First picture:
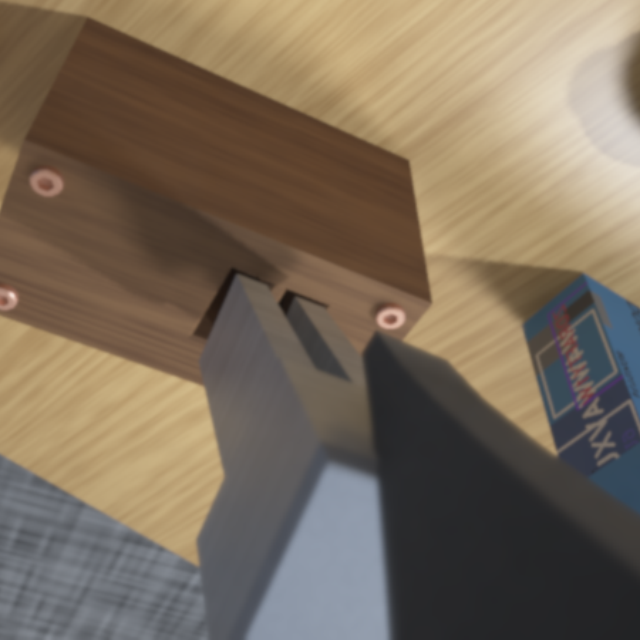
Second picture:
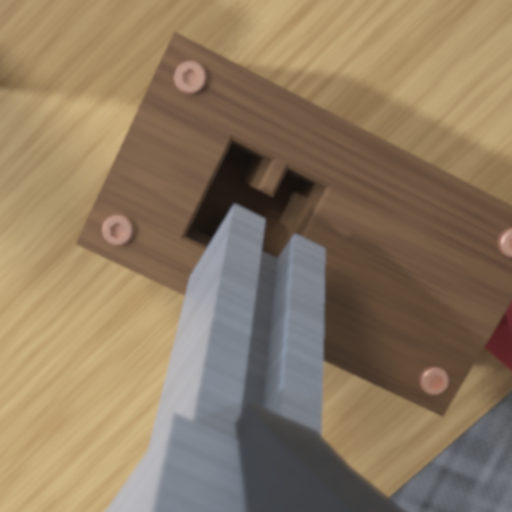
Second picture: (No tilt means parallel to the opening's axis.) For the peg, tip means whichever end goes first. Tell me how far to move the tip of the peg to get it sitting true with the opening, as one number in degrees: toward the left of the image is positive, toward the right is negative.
12°
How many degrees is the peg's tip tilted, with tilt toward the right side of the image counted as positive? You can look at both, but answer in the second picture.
12°
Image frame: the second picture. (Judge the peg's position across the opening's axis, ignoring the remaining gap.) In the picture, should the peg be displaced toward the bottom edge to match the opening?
No
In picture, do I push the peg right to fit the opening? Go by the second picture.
Yes
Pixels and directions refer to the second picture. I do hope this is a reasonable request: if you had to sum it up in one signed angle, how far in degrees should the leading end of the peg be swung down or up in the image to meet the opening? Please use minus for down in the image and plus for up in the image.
-25°
